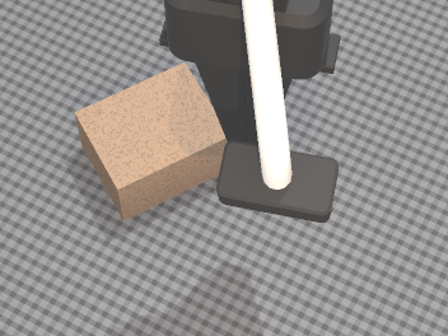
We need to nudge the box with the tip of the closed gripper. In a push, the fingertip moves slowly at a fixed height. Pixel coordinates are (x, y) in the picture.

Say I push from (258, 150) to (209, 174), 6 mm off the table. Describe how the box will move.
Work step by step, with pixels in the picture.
In the picture, it goes mostly left.
The center of mass is at (154, 141). Projected to the push's height, it's at (155, 153).
The push's line passes below the center of mass.
Pushing left, below the center of mass, turns it clockwise.
Answer: It slides, and turns clockwise by about 25° (seen from above).
